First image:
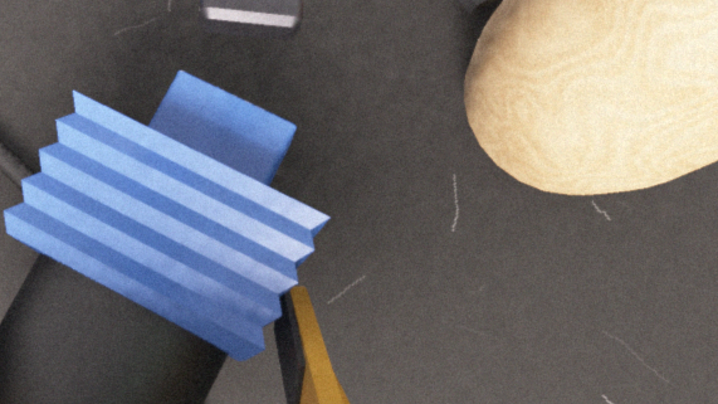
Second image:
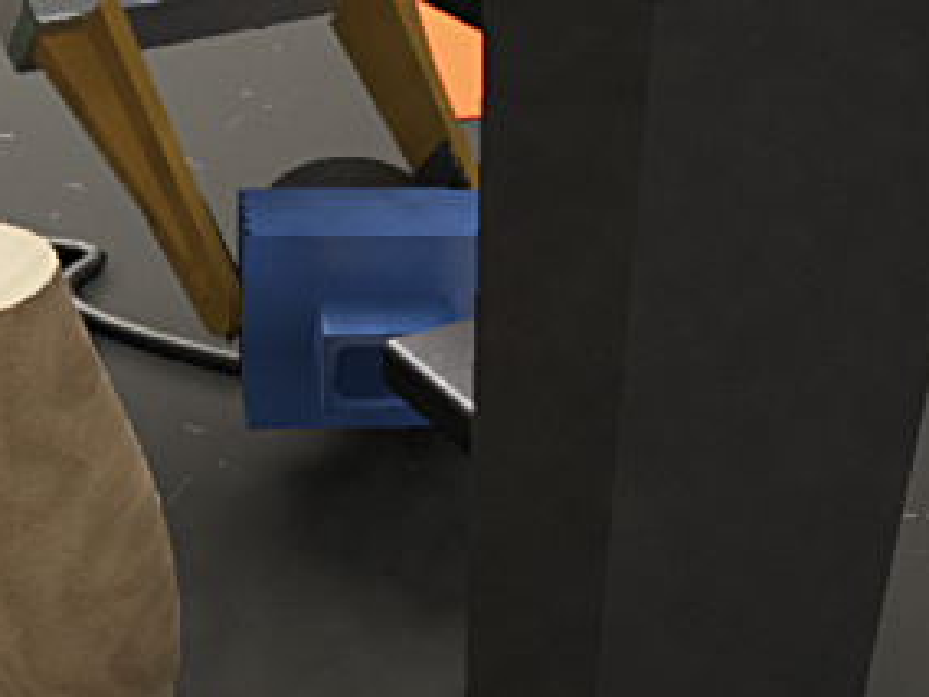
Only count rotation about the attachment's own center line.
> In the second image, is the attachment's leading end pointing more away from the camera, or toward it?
Toward
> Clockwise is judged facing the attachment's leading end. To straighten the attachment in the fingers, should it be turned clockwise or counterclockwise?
Counterclockwise
